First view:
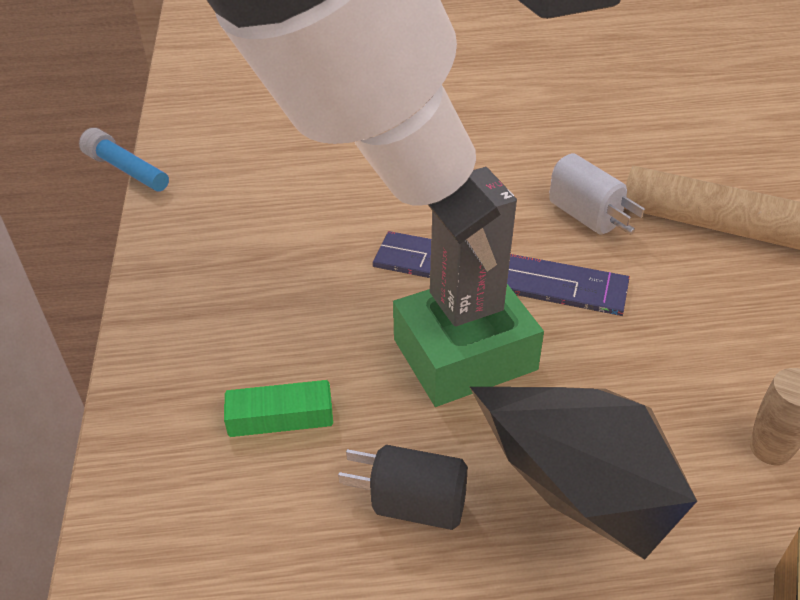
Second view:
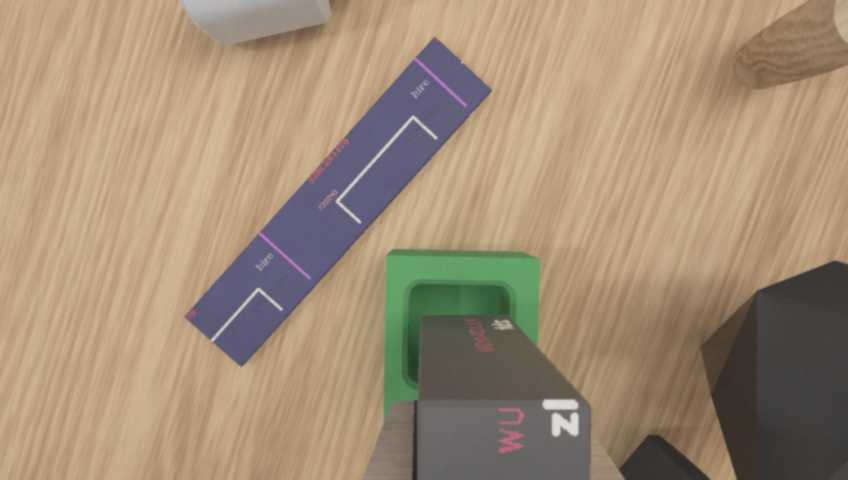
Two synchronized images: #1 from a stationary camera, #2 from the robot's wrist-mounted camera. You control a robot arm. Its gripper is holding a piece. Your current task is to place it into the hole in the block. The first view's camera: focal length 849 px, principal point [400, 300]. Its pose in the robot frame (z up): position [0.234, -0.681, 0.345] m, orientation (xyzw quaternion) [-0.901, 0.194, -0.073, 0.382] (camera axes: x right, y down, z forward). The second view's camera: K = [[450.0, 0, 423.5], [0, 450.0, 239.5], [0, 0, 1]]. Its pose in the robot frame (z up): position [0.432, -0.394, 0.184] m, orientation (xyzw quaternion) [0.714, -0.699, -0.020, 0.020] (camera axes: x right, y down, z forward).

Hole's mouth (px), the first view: [471, 312]
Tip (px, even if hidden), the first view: [466, 301]
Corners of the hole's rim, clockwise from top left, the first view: [426, 301], [485, 282], [518, 324], [456, 345]
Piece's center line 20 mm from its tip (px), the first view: [468, 272]
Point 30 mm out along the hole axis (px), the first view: [474, 270]
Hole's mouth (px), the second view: [458, 336]
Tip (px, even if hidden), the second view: [465, 359]
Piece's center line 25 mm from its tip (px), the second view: [474, 387]
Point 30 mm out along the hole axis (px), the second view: [467, 364]
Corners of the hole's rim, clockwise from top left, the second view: [408, 284], [511, 286], [508, 387], [406, 385]
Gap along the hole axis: 11.3 mm
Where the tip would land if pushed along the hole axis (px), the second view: [462, 348]
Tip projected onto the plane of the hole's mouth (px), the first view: [465, 316]
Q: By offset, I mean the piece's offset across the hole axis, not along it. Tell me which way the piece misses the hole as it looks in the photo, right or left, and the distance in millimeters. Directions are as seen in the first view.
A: Left, 3.2 millimeters
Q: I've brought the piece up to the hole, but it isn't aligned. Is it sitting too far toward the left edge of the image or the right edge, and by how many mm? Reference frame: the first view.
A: The left edge, 3.2 mm
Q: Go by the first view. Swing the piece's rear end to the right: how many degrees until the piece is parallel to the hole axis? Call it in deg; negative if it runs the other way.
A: -0.9
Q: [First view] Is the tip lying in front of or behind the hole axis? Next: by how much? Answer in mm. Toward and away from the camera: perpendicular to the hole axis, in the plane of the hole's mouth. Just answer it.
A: In front, 3.3 mm
